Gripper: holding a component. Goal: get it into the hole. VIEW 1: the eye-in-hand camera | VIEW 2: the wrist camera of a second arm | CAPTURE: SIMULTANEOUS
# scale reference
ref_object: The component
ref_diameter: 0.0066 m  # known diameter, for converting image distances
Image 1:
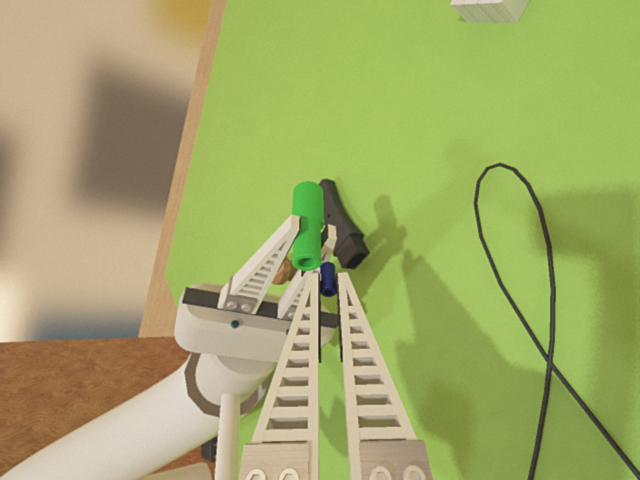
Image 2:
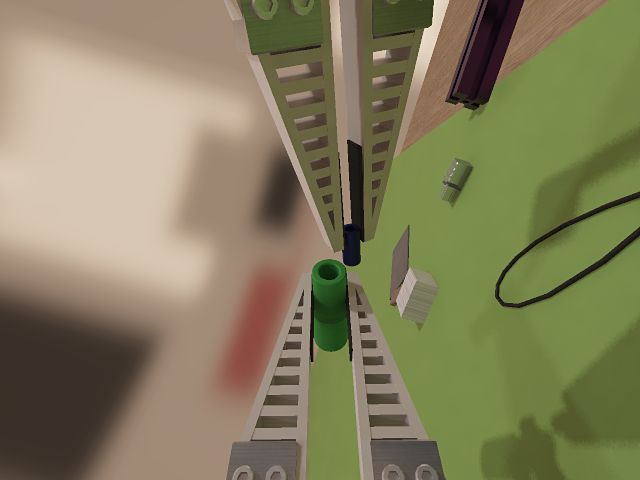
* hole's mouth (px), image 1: (306, 263)
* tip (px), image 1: (327, 266)
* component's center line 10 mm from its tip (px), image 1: (328, 284)
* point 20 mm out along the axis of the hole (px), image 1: (306, 304)
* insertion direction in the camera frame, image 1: [-0.01, -0.78, 0.63]
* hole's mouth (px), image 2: (329, 271)
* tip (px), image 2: (351, 260)
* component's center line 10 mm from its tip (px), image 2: (350, 238)
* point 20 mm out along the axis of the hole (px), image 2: (328, 230)
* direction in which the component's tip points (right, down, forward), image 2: [0.10, 0.81, 0.58]
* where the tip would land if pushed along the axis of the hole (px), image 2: (351, 263)
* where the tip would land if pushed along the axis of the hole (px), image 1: (327, 263)
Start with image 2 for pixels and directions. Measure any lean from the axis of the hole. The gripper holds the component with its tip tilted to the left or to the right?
The tip is tilted to the right.
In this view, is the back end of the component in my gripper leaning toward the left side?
Yes
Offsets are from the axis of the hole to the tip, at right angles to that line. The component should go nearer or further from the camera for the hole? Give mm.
Nearer, 4 mm.
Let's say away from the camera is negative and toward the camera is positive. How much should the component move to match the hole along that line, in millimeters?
+4 mm
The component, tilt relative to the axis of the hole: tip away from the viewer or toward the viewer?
toward
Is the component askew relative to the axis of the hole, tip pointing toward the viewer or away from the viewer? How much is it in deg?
8° toward
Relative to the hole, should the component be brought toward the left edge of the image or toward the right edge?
It should be brought toward the left edge.
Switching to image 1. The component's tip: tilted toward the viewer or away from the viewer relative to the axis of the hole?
away
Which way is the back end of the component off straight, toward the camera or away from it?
Toward the camera, by 9°.
